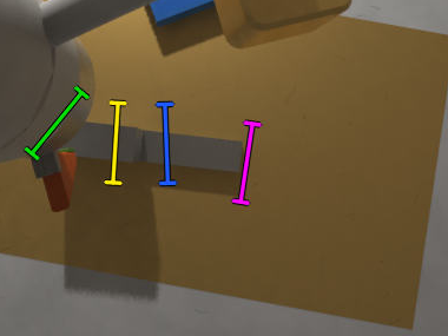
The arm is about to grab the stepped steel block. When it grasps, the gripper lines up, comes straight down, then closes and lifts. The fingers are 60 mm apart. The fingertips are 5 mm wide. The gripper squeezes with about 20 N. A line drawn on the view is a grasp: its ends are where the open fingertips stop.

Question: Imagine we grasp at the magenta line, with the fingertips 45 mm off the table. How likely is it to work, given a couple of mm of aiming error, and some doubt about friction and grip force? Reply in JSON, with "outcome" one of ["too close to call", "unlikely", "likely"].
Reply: {"outcome": "unlikely"}
